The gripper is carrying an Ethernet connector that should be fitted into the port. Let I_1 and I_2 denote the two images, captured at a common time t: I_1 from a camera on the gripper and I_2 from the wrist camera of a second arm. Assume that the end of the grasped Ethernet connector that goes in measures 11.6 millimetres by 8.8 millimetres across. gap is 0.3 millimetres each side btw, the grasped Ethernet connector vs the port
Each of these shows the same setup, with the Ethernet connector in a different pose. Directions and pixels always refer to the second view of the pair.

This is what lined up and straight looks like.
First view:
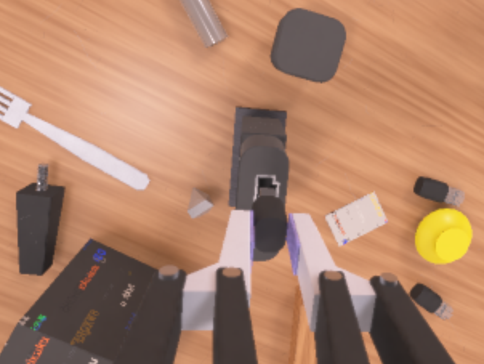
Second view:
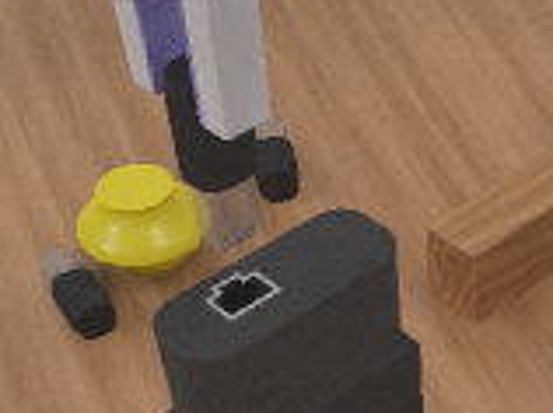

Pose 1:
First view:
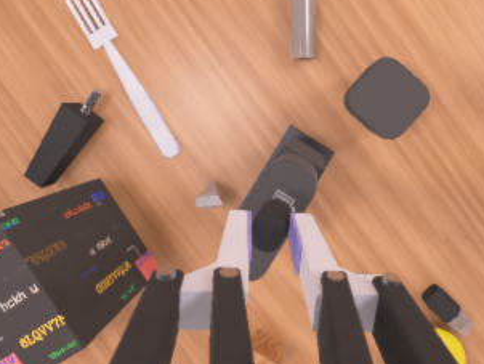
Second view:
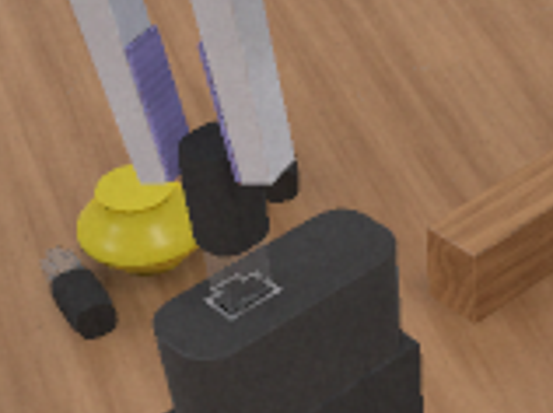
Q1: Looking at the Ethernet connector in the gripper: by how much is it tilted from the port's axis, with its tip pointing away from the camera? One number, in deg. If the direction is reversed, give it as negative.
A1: 0
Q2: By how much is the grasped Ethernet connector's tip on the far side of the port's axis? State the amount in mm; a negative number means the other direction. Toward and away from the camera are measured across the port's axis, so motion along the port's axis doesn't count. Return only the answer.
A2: 0.0
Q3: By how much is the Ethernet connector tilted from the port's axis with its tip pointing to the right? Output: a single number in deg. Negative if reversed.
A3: 0
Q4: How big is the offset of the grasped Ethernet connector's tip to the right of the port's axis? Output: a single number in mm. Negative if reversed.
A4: 0.0
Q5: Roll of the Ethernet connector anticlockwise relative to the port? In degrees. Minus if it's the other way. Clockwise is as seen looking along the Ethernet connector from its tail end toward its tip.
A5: 2
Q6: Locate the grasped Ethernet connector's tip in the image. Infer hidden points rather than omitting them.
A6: [243, 294]
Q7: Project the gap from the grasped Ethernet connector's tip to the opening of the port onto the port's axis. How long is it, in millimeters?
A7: 0.2 mm

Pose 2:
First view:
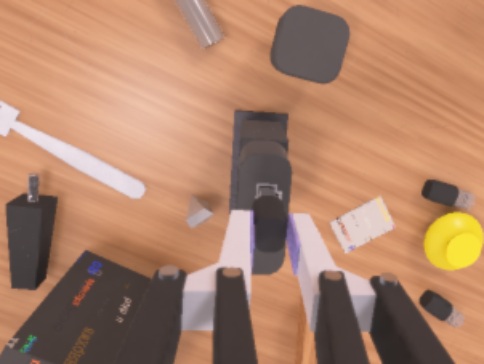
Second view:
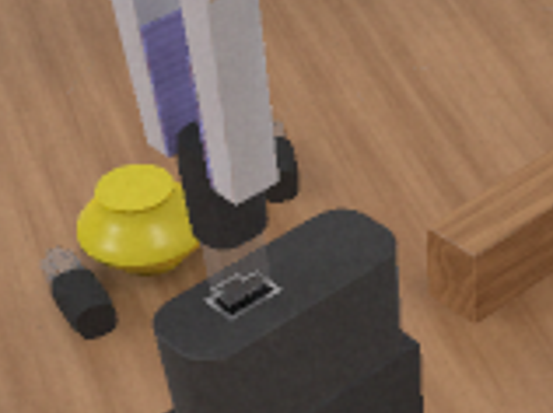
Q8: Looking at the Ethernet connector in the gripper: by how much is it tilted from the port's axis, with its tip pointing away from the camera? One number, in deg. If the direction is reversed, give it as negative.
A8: 0
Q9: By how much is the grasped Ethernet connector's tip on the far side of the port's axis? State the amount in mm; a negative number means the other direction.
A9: -0.2
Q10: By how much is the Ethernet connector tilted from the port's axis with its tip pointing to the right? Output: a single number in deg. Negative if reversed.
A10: 0
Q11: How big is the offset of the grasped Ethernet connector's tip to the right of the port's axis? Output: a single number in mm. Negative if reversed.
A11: -0.2
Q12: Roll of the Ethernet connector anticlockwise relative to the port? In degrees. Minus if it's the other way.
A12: 0
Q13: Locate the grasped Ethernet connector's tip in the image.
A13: [241, 288]
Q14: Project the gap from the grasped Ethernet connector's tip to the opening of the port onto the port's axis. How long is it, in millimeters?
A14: 2.1 mm
